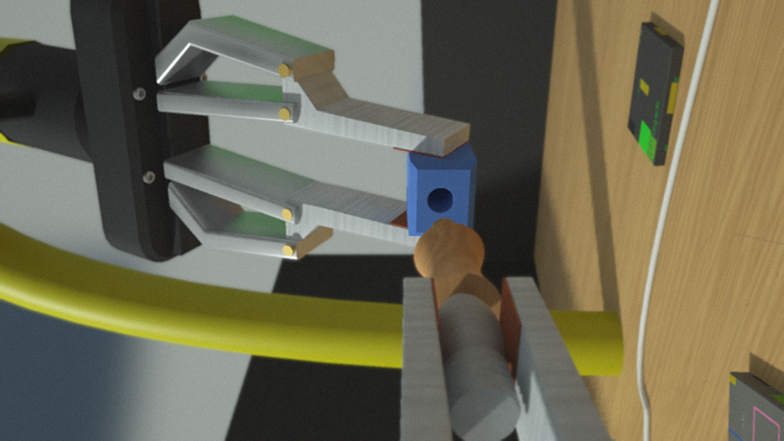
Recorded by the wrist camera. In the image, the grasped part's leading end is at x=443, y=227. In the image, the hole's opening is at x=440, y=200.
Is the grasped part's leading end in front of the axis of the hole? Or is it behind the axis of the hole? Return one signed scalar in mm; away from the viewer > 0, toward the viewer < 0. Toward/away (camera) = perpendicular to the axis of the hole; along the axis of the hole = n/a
+3.5

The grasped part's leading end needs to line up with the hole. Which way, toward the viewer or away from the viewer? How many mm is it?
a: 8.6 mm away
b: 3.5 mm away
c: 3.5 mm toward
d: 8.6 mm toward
c

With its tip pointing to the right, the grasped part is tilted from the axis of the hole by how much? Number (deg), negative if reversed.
0

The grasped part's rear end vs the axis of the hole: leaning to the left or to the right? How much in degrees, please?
0°

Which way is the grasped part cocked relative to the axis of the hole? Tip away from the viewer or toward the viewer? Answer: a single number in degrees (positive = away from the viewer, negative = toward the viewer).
0
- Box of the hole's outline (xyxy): [427, 187, 453, 212]
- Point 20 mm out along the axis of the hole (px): x=446, y=225
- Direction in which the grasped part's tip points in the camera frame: [-0.02, -0.39, 0.92]
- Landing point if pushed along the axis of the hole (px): x=439, y=211
